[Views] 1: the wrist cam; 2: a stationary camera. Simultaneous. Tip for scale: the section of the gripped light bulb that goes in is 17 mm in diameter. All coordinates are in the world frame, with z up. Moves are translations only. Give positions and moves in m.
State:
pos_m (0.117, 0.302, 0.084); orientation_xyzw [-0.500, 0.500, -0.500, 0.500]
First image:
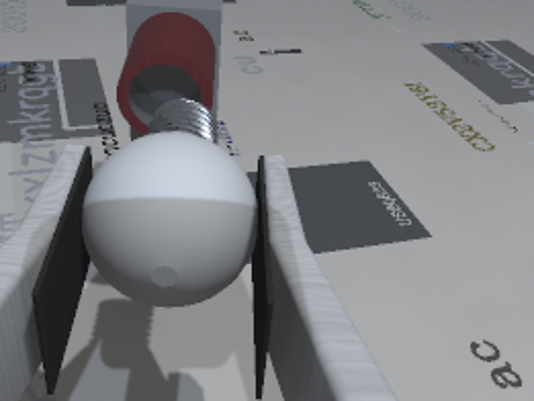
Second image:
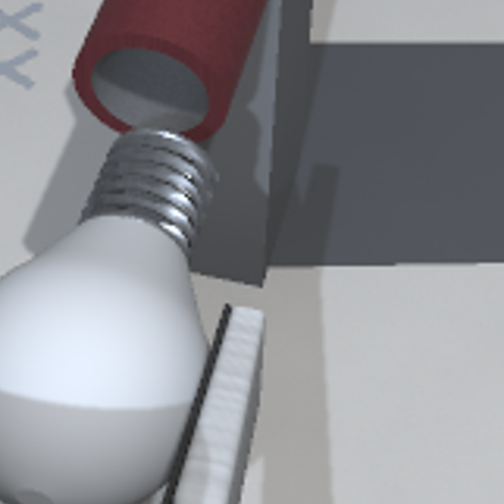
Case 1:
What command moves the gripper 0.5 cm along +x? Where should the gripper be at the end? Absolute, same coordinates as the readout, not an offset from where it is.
(0.122, 0.302, 0.084)
